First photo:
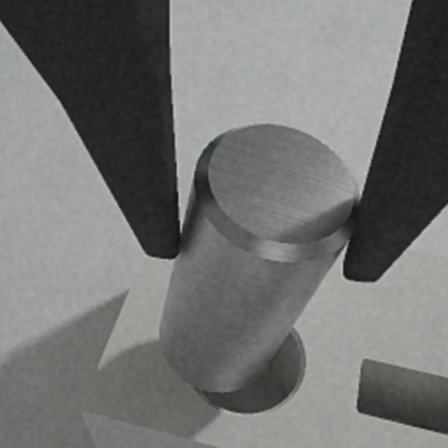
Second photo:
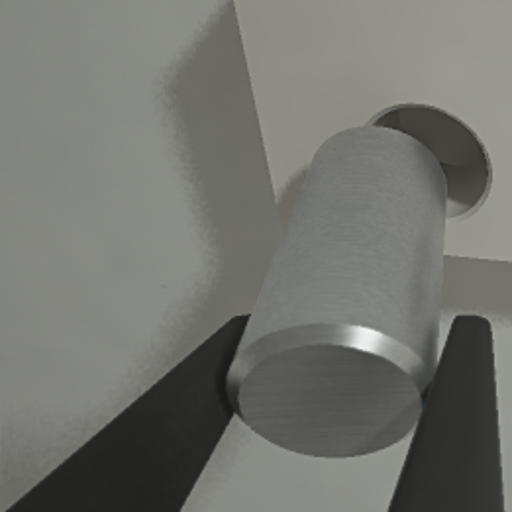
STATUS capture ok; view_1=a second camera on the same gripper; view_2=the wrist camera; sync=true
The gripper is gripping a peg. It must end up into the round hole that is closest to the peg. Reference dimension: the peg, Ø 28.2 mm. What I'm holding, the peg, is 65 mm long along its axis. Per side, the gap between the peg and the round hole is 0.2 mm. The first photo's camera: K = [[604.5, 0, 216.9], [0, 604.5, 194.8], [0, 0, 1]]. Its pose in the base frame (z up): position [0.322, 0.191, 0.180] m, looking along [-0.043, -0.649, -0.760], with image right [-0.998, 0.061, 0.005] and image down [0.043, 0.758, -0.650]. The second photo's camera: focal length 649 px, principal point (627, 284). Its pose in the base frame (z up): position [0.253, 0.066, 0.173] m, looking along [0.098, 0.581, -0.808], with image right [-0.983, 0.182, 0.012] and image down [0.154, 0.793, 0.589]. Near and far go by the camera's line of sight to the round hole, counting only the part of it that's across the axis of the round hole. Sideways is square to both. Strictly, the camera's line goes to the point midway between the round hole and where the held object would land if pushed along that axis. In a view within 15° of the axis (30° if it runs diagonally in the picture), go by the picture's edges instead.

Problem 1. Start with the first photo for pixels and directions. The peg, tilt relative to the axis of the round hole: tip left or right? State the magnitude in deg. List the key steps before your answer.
Tip at (215, 337)
50 mm back along its center line: (261, 228)
If it were straight, that would be at (216, 209)
The difference has a component of 46.2 px right
At about 5.48 px/mm, that's 46.2 / 5.48 = 8.4 mm
Its tail end leans asin(8.4 / 50) = 10° that way, so its tip points left
=> 10° left
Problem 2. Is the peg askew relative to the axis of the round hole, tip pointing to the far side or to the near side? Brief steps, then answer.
Tip at (215, 337)
50 mm back along its center line: (261, 228)
If it were straight, that would be at (216, 209)
The difference has a component of 13.7 px to the near side
At about 4.3 px/mm, that's 13.7 / 4.3 = 3.2 mm
Its tail end leans asin(3.2 / 50) = 4° that way, so its tip points to the far side
=> Far side
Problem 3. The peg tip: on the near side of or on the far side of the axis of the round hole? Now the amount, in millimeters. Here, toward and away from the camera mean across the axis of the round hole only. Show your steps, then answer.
The first photo: tip at (215, 337), round hole at (245, 356)
The second photo: tip at (381, 181), round hole at (424, 168)
Let g be the gap along the axis, d the offset away from the first photo's camera, and s the offset to the right in the first photo
s ≈ -7.7 mm
In the first photo it looks 3.6 mm out along the axis: 0.44 g + 0.9 d + 0.05 s = 3.6
In the second photo it looks 7.1 mm out along the axis: 0.51 g - 0.68 d - 0.53 s = 7.1
Solving: g = 7.2 mm, d = 0.9 mm
=> 0.9 mm to the far side
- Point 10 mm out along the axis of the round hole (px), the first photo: (246, 337)
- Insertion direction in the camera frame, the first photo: [-0.01, 0.65, 0.76]
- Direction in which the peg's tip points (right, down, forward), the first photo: [-0.17, 0.58, 0.79]
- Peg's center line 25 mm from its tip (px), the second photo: (367, 247)
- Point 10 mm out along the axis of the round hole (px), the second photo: (413, 189)
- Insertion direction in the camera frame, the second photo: [-0.01, -0.59, 0.81]
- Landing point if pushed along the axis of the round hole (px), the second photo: (390, 167)
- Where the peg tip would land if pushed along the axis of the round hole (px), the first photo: (215, 351)
